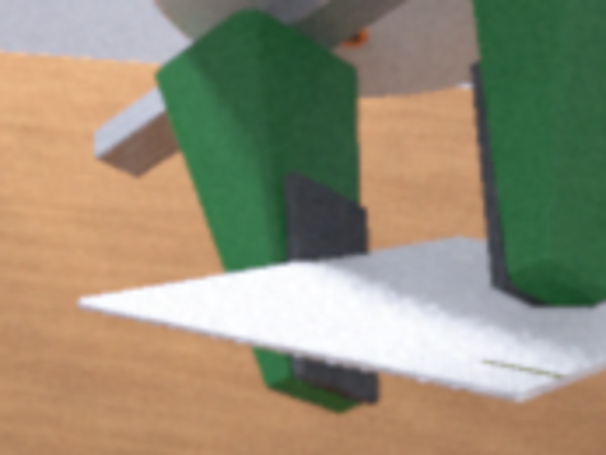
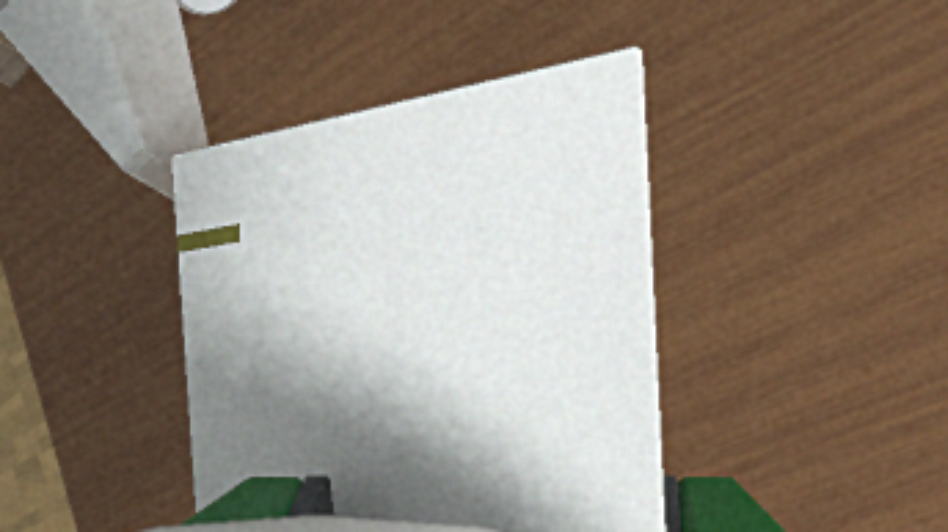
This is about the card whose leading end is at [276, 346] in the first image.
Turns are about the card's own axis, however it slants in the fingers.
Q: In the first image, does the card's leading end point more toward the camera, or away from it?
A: toward
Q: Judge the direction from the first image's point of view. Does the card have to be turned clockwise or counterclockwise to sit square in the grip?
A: counterclockwise
